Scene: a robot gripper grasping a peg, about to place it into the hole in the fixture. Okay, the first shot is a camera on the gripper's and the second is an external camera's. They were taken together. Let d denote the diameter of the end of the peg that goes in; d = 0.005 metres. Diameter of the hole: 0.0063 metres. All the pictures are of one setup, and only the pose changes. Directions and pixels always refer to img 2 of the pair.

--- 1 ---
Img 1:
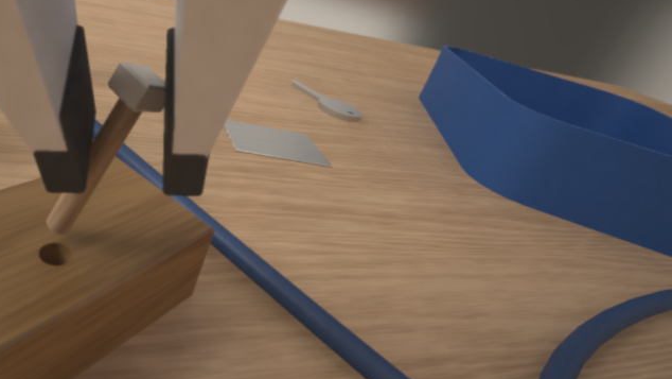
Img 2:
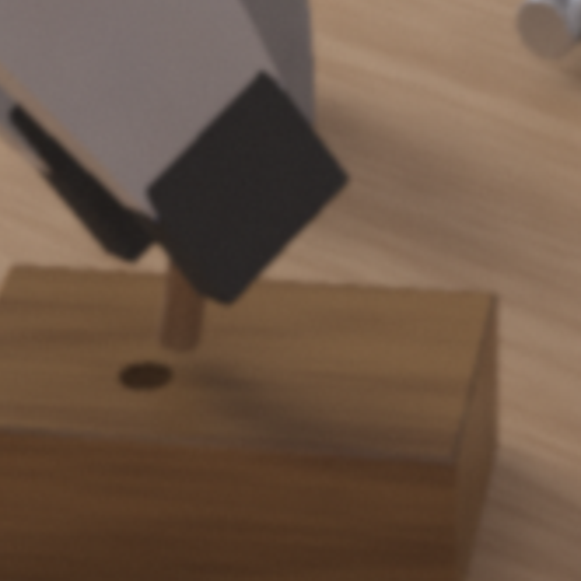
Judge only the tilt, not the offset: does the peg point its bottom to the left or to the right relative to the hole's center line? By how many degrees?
Left, 9°
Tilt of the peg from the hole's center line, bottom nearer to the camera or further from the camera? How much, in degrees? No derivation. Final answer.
Further, 14°
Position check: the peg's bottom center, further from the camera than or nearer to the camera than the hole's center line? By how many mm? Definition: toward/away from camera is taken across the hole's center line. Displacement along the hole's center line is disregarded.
Further, 3 mm
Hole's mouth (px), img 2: [146, 376]

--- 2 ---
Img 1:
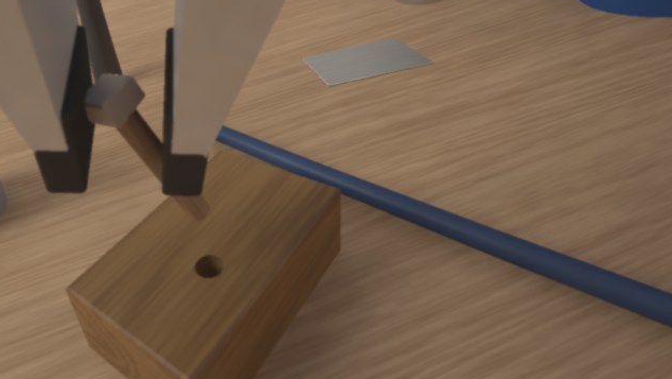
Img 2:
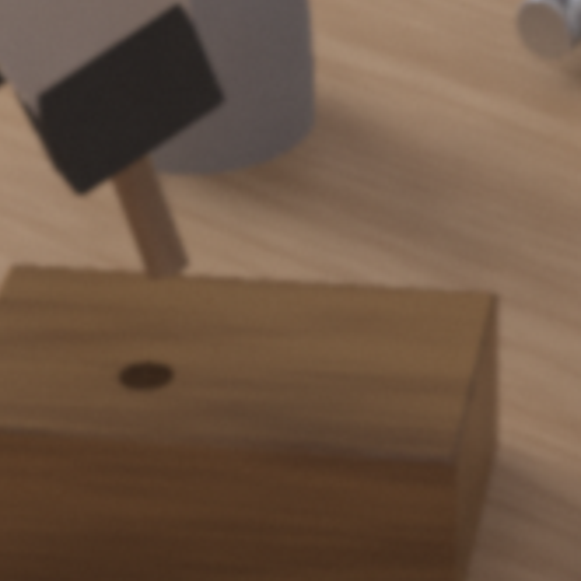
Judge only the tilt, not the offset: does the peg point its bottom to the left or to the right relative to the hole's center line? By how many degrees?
Right, 16°
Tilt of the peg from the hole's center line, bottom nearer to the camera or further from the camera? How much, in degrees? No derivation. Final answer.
Nearer, 13°
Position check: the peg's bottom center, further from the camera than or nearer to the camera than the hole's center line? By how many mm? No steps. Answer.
Further, 2 mm
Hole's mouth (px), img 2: [146, 376]

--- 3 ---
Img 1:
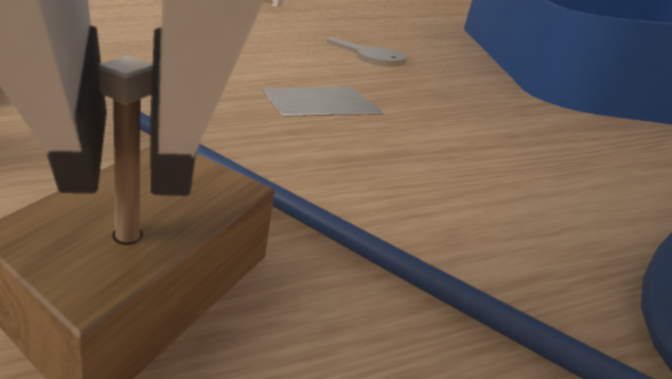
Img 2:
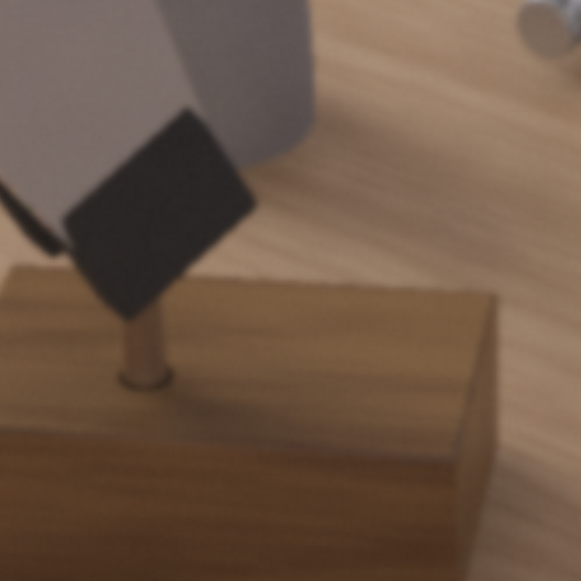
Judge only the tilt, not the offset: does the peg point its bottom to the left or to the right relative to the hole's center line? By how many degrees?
0°
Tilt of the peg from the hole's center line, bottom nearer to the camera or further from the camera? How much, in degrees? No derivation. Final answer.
0°
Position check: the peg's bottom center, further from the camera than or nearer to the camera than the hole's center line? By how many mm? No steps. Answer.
0 mm
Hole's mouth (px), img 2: [146, 376]

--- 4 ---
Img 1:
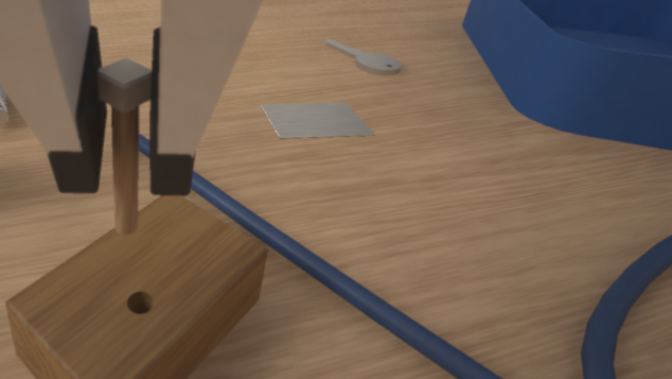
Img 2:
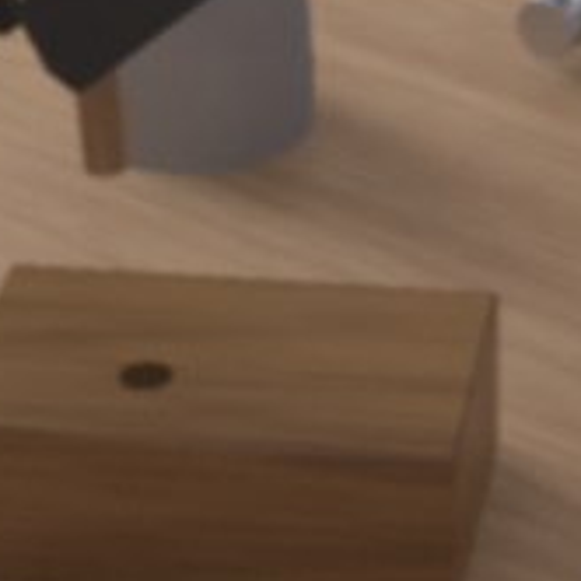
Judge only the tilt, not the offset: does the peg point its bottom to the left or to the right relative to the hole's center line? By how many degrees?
Right, 2°
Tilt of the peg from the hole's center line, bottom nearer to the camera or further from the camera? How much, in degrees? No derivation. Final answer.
Further, 2°
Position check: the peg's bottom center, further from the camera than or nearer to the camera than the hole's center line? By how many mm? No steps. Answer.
Further, 2 mm
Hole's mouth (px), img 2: [146, 376]
